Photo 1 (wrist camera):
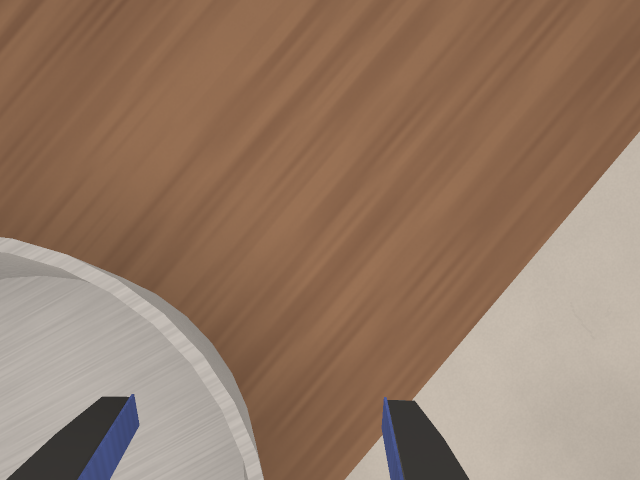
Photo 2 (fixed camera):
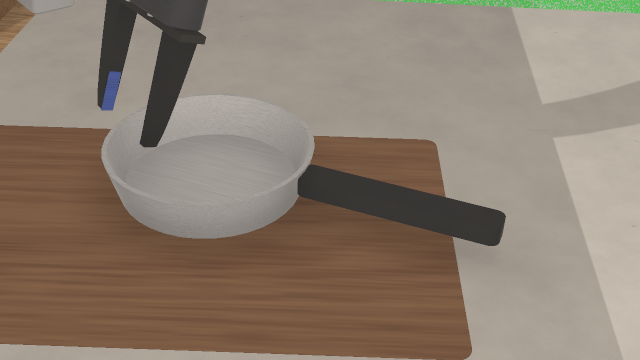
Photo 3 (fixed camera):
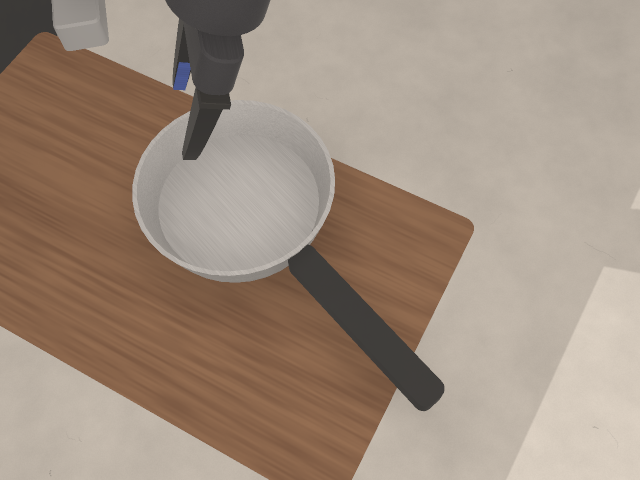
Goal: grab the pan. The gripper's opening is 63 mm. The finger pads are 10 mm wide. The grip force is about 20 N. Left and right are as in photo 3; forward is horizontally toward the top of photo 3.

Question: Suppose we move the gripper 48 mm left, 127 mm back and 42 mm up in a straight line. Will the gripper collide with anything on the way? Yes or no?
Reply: No
